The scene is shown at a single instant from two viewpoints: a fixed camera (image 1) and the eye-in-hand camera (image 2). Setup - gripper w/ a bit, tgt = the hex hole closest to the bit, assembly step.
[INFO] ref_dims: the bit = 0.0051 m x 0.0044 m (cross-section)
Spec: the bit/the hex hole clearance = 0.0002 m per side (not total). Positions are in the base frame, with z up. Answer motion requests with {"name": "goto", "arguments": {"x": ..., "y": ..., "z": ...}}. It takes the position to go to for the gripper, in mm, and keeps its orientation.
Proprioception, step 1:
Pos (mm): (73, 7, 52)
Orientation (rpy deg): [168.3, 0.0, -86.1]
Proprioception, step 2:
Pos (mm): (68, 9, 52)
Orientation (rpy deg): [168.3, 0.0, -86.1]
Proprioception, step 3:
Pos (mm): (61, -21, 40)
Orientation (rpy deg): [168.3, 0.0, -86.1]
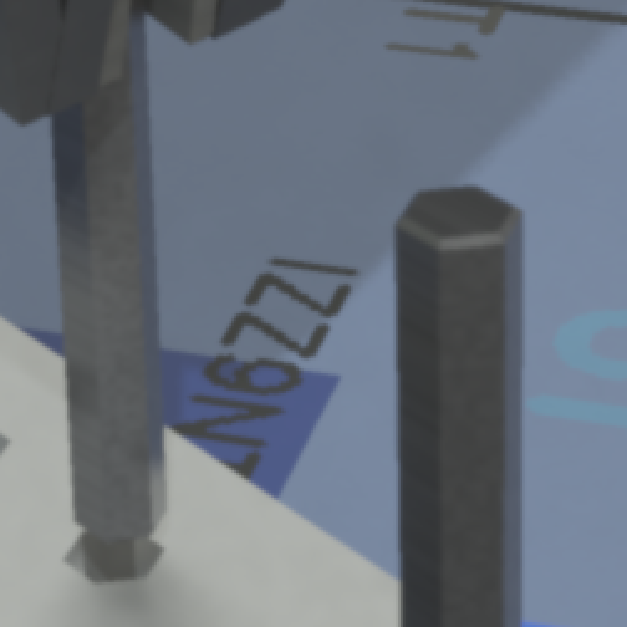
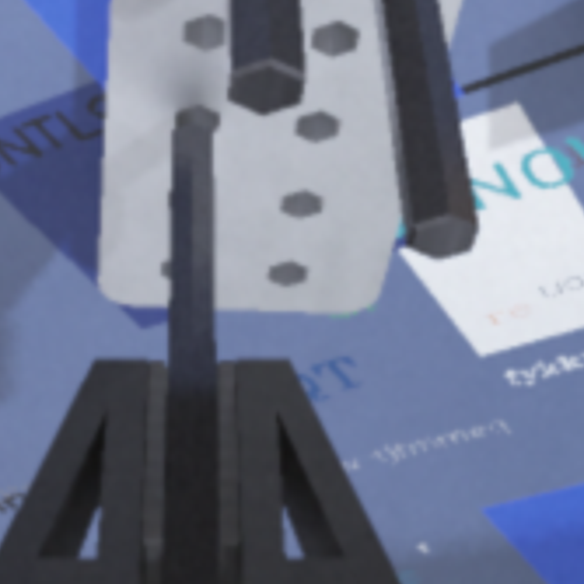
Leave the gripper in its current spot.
{"name": "goto", "arguments": {"x": 61, "y": -21, "z": 40}}
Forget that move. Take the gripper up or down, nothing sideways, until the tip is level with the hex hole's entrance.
{"name": "goto", "arguments": {"x": 61, "y": -21, "z": 38}}
